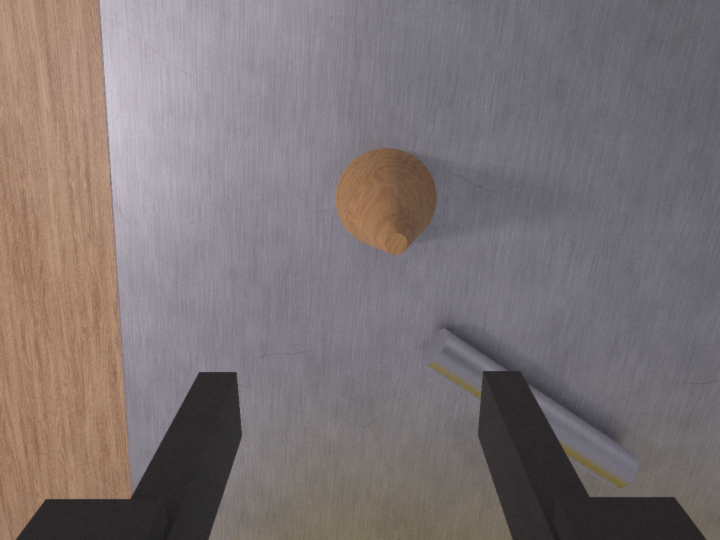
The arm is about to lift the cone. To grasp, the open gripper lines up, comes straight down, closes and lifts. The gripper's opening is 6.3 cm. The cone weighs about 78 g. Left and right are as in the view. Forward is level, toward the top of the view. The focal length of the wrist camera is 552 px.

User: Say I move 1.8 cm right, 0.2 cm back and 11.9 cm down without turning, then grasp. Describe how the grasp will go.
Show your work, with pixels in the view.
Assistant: Open fingertips: (330, 264) and (465, 264)
Their height above the table: 10.3 cm
Way in: clear.
Between the pads: nothing. They close 0.2 cm short of it.
Answer: The fingers miss it, and close on air.

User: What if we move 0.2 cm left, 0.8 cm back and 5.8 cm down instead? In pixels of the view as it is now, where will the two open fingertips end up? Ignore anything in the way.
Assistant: (269, 334) and (441, 334)

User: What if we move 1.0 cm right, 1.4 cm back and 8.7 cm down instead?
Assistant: (307, 315) and (457, 315)
